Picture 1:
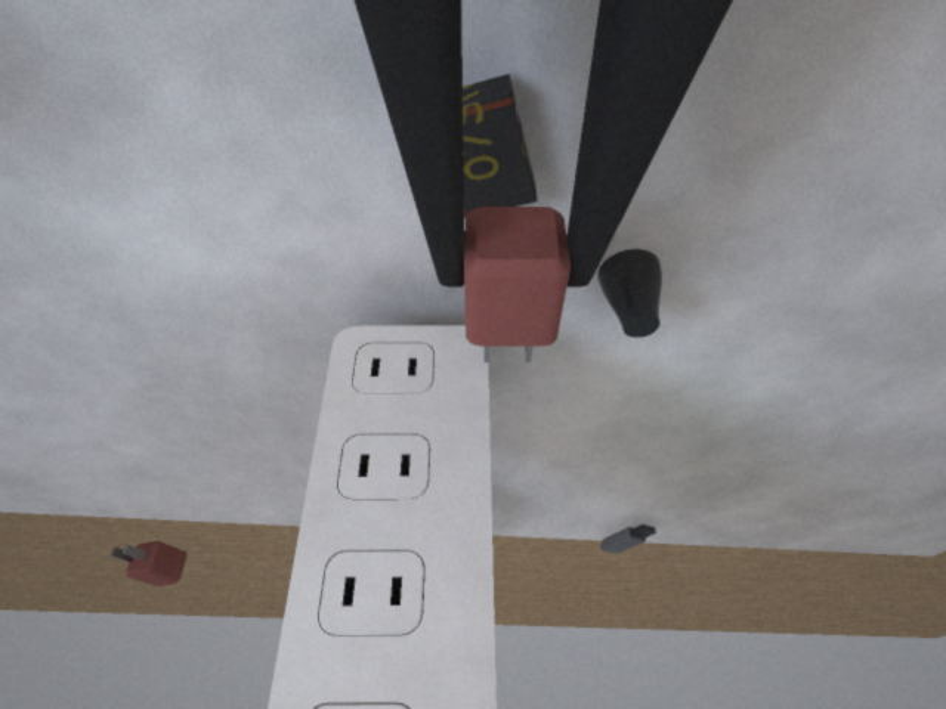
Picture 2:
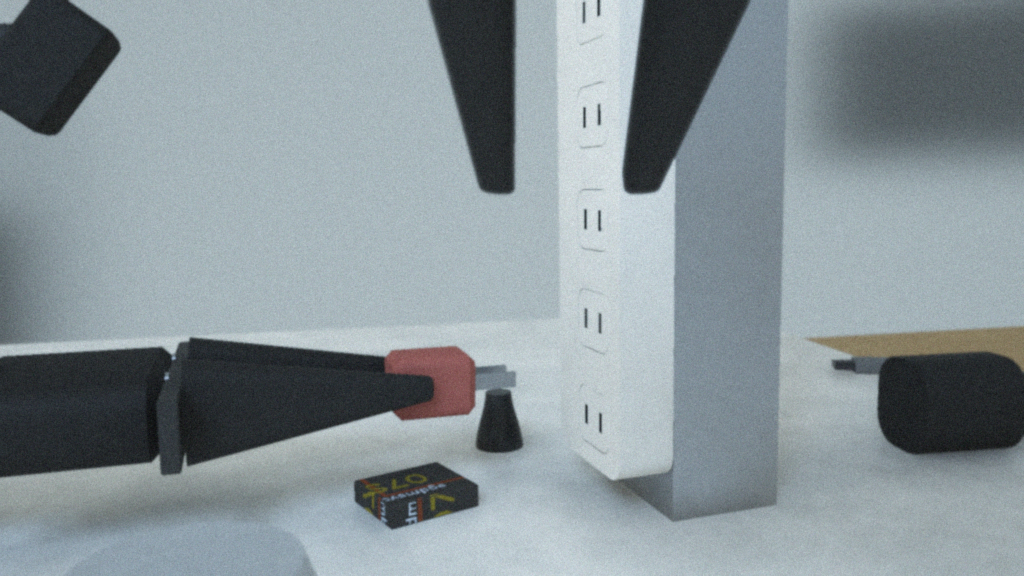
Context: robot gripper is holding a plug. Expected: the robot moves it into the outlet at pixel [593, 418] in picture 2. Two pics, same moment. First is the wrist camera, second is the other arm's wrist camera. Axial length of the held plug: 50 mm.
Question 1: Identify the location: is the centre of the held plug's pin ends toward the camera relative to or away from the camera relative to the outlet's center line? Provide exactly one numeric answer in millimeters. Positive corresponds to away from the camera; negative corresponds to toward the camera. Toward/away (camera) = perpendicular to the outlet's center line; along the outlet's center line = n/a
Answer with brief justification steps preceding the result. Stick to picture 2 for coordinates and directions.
Picture 2: tip at (510, 375), outlet at (593, 418)
Picture 1: tip at (507, 355), outlet at (393, 367)
Let g be the gap along the axis, d the offset away from picture 2's camera, and s the offset downward in picture 2
s ≈ -19.9 mm
In picture 2 it looks 31.2 mm out along the axis: 0.92 g + 0.39 d + 0.01 s = 31.2
In picture 1 it looks 34.5 mm across the axis (right is positive): 1.0 d - 0.05 s = 34.5
Solving: g = 19.9 mm, d = 33.5 mm
Answer: +33.5
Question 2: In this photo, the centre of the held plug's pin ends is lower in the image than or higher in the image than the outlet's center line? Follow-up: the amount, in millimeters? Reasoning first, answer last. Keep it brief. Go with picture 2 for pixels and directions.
Tip at (510, 375), outlet at (593, 418)
Gap along the axis ≈ 20.0 mm
Pushed straight in, it lands at (556, 371)
Its miss has a component of 50.6 px up in the image
Scale that way ≈ 2.55 px/mm
Offset = 50.6 / 2.55 = 19.8 mm
Answer: Higher, 19.8 mm
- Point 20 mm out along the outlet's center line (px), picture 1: (387, 330)
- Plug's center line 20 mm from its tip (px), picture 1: (510, 313)
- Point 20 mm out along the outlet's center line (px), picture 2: (543, 424)
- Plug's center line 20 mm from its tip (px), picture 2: (463, 379)
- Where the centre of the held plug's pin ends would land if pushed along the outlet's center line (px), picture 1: (504, 391)
